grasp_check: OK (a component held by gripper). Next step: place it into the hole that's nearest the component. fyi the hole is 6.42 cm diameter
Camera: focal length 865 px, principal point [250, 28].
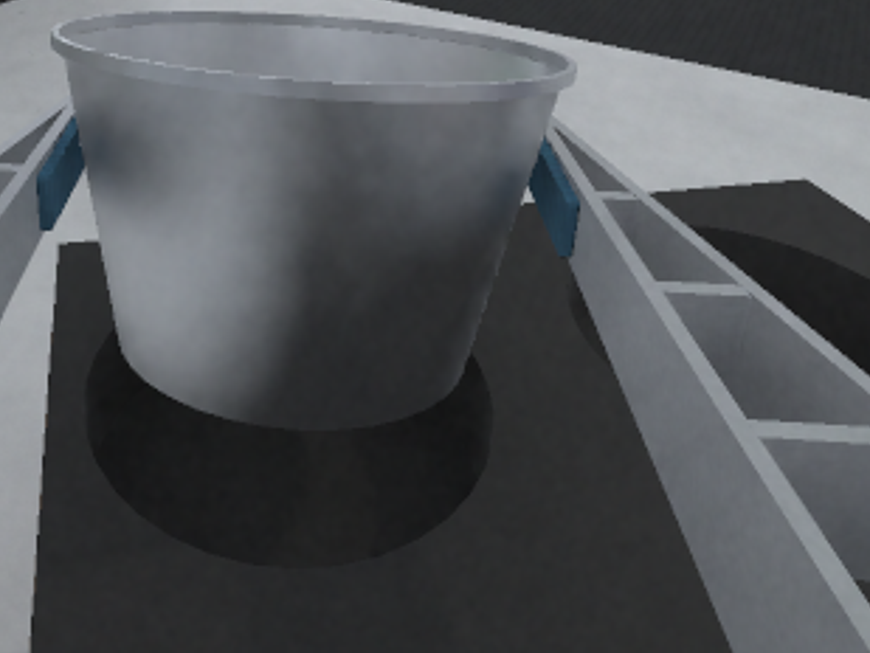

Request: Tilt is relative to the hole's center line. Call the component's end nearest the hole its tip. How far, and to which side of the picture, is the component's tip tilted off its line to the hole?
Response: 1.9° to the left
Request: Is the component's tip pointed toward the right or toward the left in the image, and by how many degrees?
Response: Toward the left, 1.9°
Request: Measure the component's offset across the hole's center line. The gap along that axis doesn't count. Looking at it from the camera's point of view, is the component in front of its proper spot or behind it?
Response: behind
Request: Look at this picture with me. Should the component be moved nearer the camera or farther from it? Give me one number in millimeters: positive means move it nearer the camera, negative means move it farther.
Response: +2.1 mm
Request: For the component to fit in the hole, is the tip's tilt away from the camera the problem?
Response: No
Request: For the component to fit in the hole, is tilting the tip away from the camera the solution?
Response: Yes
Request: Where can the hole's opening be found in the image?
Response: [286, 381]
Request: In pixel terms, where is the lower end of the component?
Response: [289, 332]
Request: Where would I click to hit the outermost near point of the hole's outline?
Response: [281, 567]
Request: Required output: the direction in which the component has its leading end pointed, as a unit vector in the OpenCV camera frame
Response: [-0.06, 0.99, 0.11]
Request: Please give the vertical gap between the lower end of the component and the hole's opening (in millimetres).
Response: 7.9 mm
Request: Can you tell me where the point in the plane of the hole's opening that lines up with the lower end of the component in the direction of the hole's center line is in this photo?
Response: [288, 372]
